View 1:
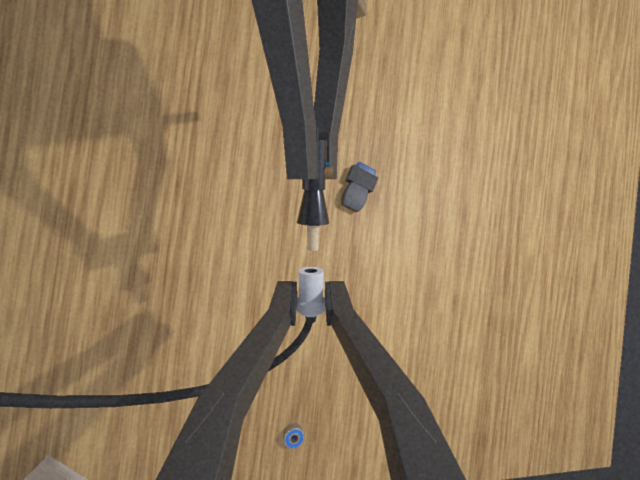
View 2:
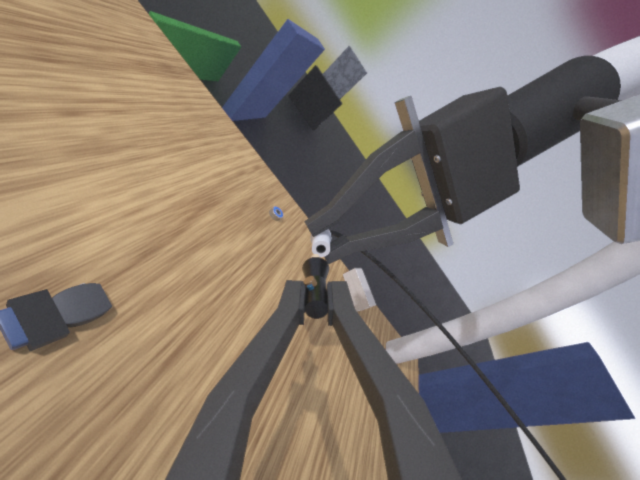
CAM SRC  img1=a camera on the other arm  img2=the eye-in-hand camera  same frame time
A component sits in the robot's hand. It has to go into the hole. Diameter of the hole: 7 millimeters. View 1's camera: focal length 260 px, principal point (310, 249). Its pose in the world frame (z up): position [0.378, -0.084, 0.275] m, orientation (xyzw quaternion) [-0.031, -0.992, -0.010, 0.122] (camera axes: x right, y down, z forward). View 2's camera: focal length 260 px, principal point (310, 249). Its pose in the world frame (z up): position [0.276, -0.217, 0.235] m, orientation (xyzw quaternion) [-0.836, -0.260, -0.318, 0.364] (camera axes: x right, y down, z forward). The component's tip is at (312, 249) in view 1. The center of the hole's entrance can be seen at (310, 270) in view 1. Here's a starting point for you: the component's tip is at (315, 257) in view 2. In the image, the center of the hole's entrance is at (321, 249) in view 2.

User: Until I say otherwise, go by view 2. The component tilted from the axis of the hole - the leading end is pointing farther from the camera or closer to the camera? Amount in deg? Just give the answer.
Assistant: 2 degrees farther
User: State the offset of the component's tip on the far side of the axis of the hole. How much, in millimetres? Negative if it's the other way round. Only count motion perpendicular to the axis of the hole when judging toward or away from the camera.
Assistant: +1.0
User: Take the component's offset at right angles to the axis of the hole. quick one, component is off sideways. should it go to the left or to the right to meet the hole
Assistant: to the right
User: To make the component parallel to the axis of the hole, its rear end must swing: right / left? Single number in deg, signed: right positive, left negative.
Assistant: -1
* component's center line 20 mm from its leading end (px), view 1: (313, 212)
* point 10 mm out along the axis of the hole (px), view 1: (310, 252)
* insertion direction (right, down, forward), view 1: [0.00, 0.97, 0.26]
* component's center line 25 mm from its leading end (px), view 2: (315, 277)
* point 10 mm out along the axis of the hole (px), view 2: (321, 255)
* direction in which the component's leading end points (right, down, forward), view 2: [0.01, -0.45, 0.89]
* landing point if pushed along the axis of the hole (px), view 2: (315, 250)
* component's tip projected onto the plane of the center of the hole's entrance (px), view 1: (312, 268)
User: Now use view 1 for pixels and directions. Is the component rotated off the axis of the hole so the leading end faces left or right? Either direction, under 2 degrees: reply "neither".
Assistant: neither
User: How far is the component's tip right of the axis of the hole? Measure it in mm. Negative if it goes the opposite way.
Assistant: +0.8
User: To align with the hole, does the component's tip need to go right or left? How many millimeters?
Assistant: 0.8 mm left
